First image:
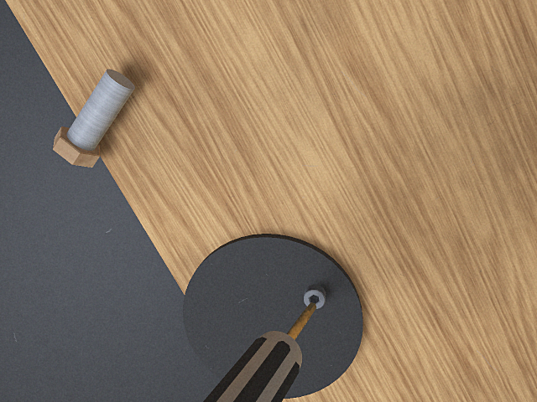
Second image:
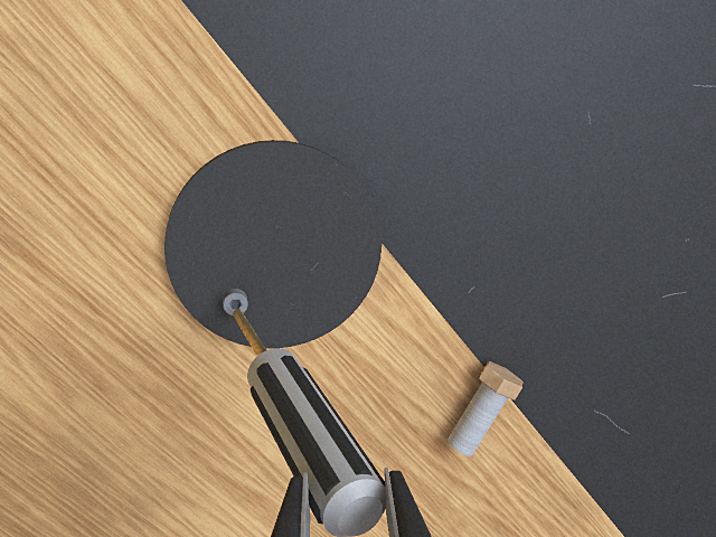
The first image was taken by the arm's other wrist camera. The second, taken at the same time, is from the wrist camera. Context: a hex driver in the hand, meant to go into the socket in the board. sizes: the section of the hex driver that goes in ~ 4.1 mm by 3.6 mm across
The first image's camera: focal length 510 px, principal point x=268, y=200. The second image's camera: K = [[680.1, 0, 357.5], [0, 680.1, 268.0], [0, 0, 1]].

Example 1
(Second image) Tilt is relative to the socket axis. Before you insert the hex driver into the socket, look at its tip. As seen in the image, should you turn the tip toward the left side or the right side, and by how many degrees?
The right side, 12 degrees
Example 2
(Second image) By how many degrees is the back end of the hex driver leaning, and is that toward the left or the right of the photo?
12°, toward the right.
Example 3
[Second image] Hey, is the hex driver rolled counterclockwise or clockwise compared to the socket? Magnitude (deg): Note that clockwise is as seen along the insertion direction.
Unclear from this view: probably between 0° and 30° counterclockwise. I'd look again from closer, or from another side.
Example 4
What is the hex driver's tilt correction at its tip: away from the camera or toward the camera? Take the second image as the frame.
The tip needs 4° away from the camera.
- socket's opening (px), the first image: x=314, y=299
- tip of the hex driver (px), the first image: x=312, y=306
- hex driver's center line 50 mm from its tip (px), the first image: x=277, y=355
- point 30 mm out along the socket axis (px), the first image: x=309, y=333
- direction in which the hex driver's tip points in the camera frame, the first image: [0.34, -0.18, 0.92]
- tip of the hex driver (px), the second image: x=237, y=312
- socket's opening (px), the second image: x=235, y=304
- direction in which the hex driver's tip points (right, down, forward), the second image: [-0.41, -0.37, 0.84]
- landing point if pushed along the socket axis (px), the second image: x=236, y=306
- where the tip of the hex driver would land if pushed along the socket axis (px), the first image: x=313, y=298
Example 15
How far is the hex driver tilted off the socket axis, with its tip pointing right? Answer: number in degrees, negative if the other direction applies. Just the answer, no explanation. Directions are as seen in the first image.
12
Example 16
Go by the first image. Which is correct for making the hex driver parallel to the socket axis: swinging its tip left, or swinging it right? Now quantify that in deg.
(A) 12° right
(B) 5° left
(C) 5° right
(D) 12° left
D
